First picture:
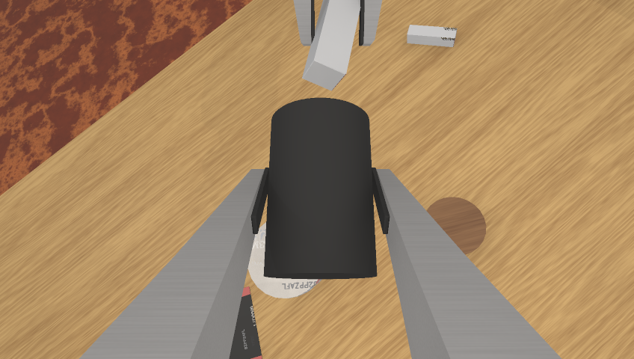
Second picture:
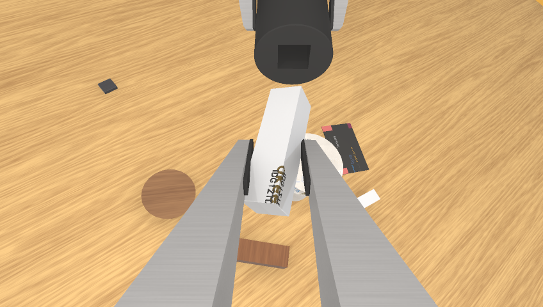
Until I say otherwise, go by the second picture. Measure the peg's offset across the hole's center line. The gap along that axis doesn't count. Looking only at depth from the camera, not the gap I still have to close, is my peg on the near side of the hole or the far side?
It's on the far side.
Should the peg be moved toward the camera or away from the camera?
toward the camera
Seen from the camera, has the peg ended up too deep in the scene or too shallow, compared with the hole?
Too deep
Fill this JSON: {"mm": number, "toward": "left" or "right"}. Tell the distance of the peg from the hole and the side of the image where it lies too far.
{"mm": 1.7, "toward": "left"}
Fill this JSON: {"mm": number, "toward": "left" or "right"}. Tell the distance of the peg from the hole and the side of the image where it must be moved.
{"mm": 1.7, "toward": "right"}
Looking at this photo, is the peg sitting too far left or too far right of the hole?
It's sitting too far left.
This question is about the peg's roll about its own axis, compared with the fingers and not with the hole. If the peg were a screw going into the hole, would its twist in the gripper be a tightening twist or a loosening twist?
It would be a loosening twist of 23 degrees.
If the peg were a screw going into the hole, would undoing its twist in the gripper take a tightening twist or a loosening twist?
It would take a tightening twist of 23 degrees.
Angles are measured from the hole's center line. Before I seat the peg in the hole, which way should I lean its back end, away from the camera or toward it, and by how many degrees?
Toward the camera, by 2 degrees.
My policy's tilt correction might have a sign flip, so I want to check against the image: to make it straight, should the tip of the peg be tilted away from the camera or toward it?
The tip should be tilted away from the camera.
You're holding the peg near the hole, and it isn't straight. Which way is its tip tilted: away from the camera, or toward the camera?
toward
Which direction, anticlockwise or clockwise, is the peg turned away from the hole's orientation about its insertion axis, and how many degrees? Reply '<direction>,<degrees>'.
anticlockwise,22
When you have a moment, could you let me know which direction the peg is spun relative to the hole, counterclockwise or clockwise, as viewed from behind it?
Counterclockwise
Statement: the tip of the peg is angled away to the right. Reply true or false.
true
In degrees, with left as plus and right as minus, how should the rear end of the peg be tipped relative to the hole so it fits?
-12°
